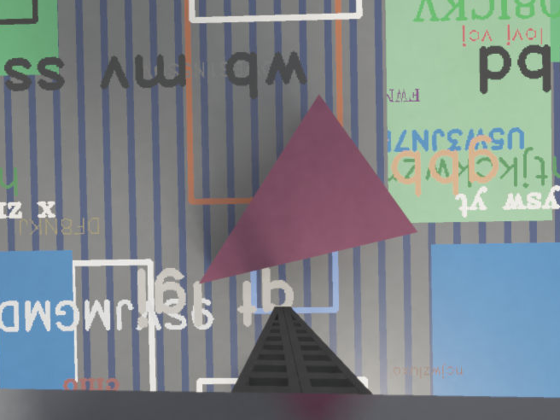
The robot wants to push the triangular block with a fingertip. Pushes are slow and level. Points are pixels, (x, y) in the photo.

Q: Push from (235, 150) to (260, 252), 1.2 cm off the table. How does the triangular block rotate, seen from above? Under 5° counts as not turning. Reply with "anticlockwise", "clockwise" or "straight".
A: anticlockwise
